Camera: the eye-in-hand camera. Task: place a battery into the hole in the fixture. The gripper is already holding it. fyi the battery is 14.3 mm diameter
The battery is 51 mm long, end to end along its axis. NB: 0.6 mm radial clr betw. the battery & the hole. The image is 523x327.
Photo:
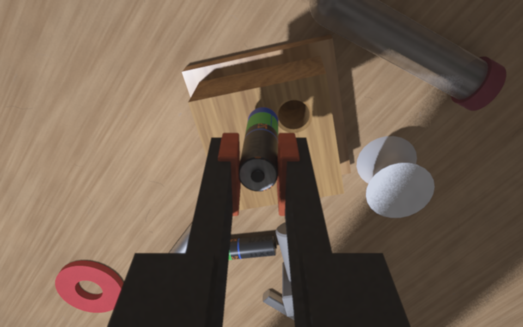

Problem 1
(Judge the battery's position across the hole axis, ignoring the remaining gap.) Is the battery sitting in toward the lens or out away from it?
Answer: in
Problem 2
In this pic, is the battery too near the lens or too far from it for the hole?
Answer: Too near
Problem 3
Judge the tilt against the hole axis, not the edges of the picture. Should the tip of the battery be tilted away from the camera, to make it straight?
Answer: No
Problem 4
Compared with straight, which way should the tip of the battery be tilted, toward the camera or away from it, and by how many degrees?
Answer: Toward the camera, 2°
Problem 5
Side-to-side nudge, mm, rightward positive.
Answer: 14.6 mm
